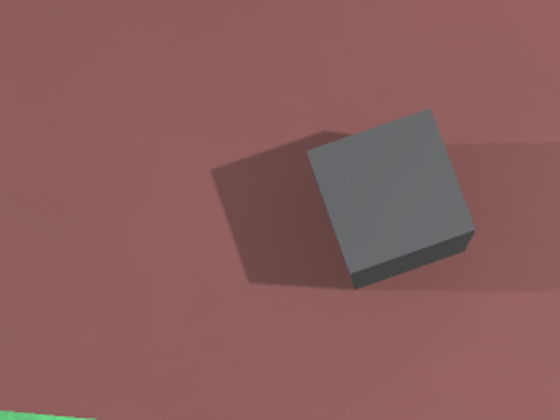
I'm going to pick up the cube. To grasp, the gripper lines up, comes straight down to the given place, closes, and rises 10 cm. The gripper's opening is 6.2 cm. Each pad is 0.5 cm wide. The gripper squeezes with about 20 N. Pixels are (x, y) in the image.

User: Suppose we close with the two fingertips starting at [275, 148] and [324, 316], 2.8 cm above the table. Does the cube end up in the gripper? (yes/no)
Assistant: no
